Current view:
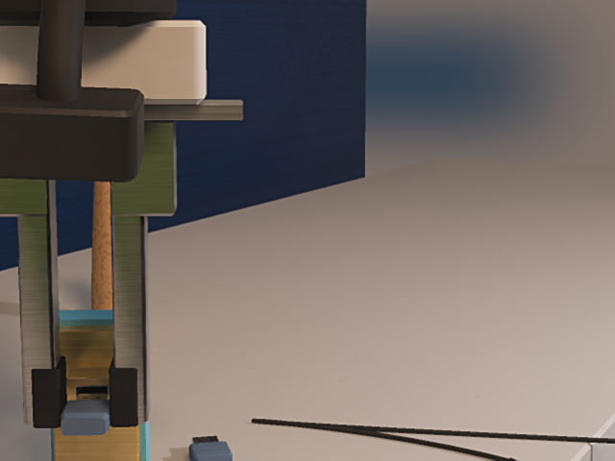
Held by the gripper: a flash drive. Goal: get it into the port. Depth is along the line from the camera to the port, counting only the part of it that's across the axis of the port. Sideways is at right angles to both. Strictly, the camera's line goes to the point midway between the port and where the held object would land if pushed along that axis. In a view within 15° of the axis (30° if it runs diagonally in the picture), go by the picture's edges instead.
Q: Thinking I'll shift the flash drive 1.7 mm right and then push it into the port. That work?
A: Not yet. That move goes the wrong way. Move the flash drive 1.7 mm left. Then slide it straight in.
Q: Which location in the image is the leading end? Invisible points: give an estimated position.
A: (93, 398)
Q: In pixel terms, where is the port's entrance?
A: (91, 392)
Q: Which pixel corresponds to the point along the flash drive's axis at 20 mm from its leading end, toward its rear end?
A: (87, 415)
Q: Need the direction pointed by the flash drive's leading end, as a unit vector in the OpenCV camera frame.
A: [-0.06, -0.17, 0.98]
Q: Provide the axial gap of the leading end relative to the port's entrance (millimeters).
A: 5.9
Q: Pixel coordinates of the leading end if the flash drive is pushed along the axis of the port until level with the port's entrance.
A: (95, 394)
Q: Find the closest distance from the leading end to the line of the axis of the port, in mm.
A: 1.7
